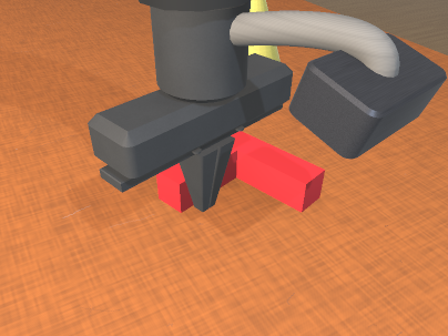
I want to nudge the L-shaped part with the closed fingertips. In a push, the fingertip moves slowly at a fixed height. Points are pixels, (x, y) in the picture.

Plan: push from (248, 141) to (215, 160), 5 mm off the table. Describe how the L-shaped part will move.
It slides, and turns counterclockwise by about 25° (seen from above).
